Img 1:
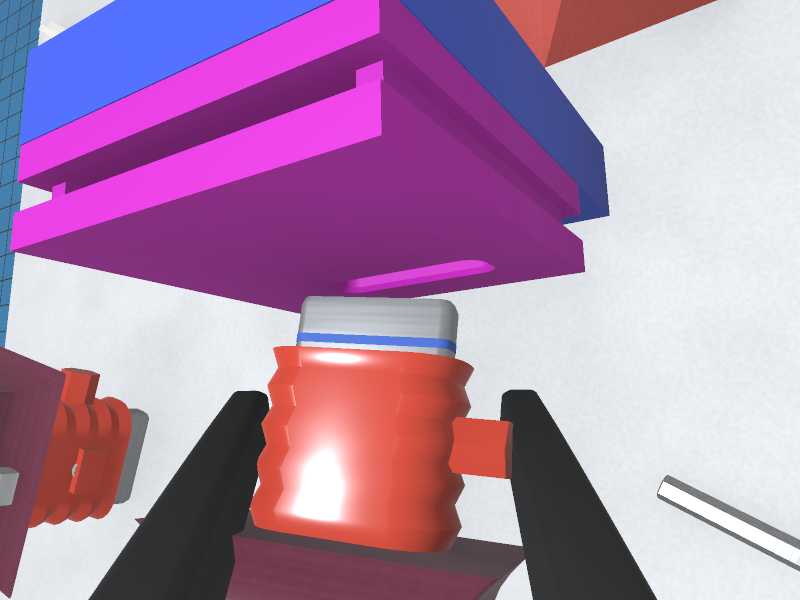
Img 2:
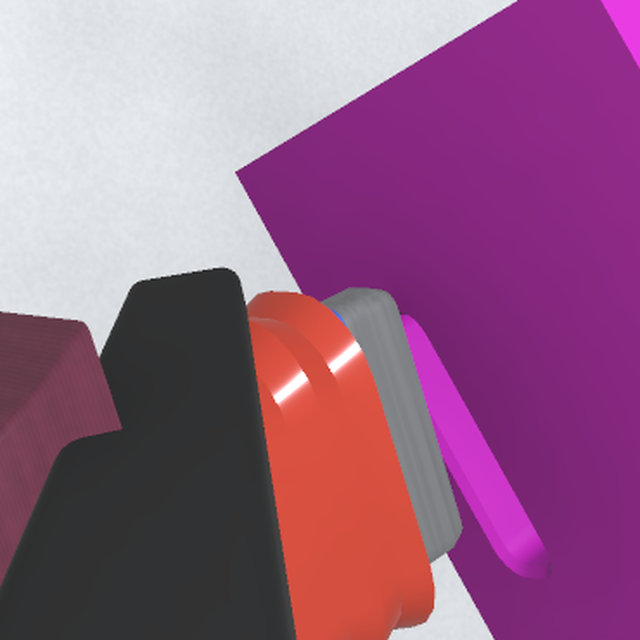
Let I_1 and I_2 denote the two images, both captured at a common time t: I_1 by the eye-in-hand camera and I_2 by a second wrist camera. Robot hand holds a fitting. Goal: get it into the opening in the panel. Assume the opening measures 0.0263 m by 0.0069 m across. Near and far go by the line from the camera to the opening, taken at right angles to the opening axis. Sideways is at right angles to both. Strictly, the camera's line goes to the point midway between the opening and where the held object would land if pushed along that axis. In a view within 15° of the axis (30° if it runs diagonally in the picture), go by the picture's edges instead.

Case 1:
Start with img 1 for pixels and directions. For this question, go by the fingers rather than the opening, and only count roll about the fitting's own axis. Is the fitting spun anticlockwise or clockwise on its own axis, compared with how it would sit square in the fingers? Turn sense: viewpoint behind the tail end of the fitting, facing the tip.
anticlockwise

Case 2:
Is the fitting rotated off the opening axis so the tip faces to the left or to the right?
right

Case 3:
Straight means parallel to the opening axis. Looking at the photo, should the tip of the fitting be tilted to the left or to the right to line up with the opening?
To the left.

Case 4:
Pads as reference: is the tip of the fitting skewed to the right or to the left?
right

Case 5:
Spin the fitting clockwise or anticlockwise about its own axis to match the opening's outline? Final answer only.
anticlockwise

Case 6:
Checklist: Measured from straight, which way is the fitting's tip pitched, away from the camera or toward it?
The tip is pitched 1.9° away from the camera.

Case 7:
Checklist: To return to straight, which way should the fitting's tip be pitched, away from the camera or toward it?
The tip should be pitched 1.9° toward the camera.

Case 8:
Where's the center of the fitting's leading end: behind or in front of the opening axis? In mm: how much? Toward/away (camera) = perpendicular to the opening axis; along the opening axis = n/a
behind, 2.8 mm

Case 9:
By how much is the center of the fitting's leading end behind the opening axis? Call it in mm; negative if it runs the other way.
2.8
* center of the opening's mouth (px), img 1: (407, 278)
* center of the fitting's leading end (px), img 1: (379, 302)
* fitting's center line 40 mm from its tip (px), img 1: (348, 570)
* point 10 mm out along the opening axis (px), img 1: (408, 341)
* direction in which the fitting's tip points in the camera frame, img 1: [0.11, -0.97, 0.24]
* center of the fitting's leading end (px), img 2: (409, 412)
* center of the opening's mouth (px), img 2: (460, 445)
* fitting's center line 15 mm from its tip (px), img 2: (283, 488)
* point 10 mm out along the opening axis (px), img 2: (382, 505)
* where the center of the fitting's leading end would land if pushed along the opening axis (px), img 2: (433, 395)
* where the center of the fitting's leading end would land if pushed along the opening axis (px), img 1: (379, 282)
